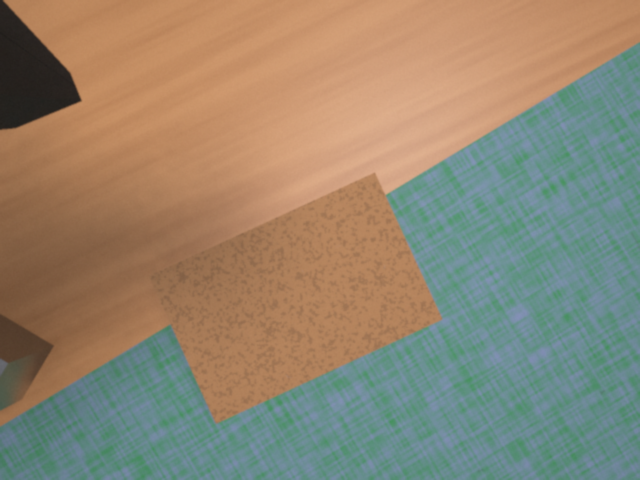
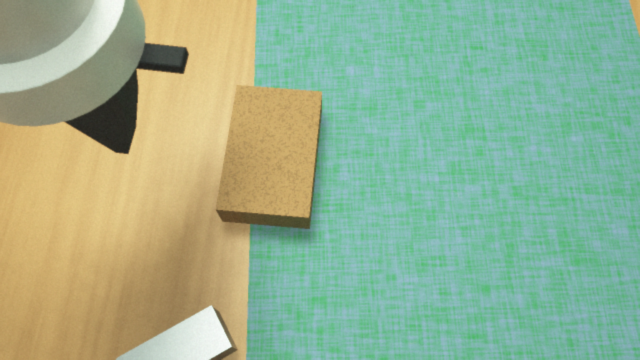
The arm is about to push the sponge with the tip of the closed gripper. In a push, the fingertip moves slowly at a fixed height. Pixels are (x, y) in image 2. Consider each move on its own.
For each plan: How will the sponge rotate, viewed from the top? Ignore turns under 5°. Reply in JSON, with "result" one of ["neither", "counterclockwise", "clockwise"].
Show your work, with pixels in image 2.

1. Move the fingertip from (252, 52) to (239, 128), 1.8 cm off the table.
Center of mass: (272, 155)
Looking along the push, its line passes 2.6 cm right of the center of mass.
Pushing on the right turns it counterclockwise.
Answer: {"result": "counterclockwise"}

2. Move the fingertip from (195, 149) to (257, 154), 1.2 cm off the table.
Center of mass: (272, 155)
Looking along the push, its line passes 0.1 cm left of the center of mass.
That leaves almost no lever to turn it.
Answer: {"result": "neither"}
